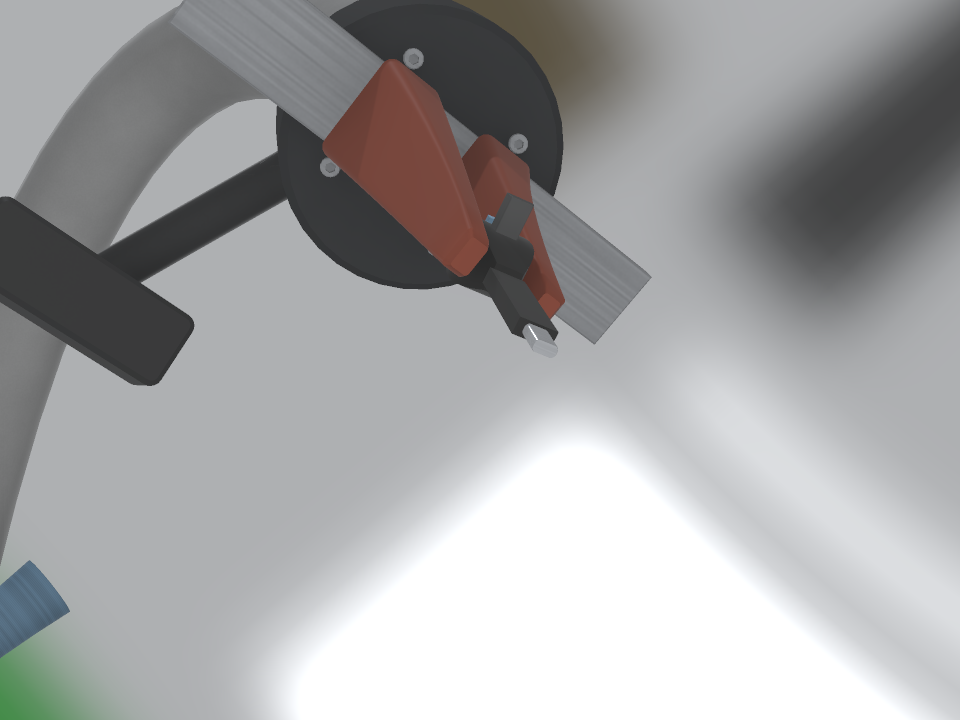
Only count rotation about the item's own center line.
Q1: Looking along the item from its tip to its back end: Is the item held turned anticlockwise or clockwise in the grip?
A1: Anticlockwise

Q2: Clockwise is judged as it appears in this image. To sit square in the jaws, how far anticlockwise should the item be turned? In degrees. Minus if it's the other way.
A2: -13

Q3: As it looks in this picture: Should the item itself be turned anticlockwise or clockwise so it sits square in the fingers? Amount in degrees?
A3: Clockwise, 13 degrees
